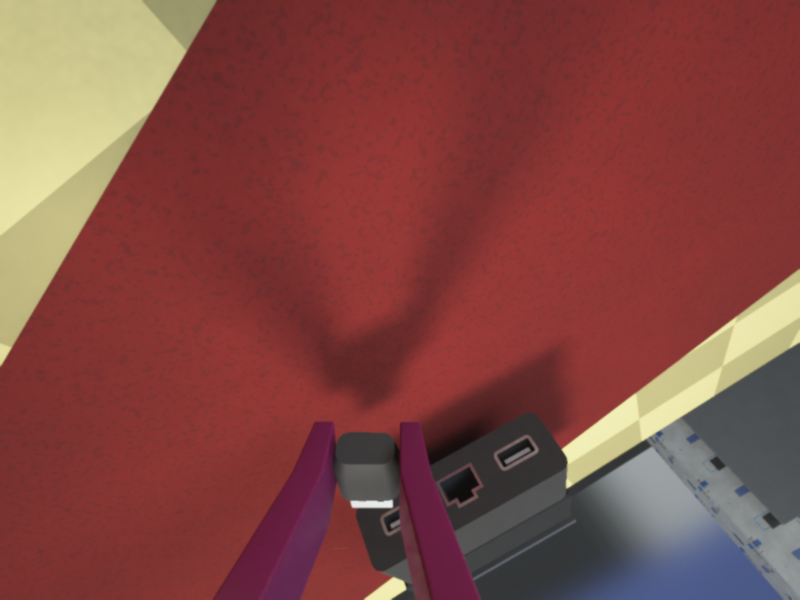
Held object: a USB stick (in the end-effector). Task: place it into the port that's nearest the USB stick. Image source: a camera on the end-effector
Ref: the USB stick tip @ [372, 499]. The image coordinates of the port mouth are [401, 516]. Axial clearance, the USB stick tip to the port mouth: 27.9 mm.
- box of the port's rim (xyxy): [382, 500, 421, 533]
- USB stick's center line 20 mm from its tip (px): [368, 471]
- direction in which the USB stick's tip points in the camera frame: [0.01, 0.69, 0.73]
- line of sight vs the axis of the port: 19 degrees
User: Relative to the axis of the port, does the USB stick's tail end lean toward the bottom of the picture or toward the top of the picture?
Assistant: up
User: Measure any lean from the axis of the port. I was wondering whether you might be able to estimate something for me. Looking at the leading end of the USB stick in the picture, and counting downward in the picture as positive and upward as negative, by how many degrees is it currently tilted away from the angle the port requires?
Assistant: +6°
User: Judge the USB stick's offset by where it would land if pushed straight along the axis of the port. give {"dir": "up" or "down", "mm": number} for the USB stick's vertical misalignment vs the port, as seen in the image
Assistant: {"dir": "down", "mm": 0.9}
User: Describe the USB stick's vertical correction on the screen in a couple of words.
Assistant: Move it up
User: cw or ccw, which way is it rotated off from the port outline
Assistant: cw
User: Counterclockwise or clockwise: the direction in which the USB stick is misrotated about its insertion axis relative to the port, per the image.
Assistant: clockwise
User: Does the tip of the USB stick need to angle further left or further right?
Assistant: Further right
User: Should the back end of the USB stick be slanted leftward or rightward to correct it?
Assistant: It should be slanted leftward.
